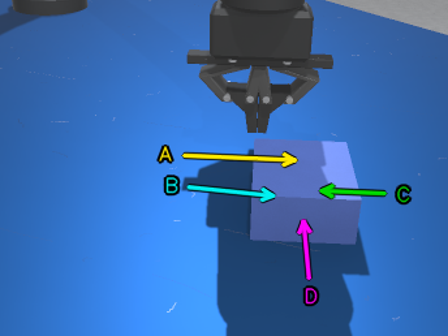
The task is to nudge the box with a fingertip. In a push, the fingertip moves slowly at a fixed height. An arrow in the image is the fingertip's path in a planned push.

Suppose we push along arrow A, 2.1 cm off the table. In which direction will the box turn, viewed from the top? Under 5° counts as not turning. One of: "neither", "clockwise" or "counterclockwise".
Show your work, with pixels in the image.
The push goes from (184, 155) to (294, 160).
In the image, it goes mostly right.
The center of mass is at (301, 187). Projected to the push's height, it's at (302, 176).
The push's line passes above the center of mass.
Pushing right, above the center of mass, turns it clockwise.
Answer: clockwise
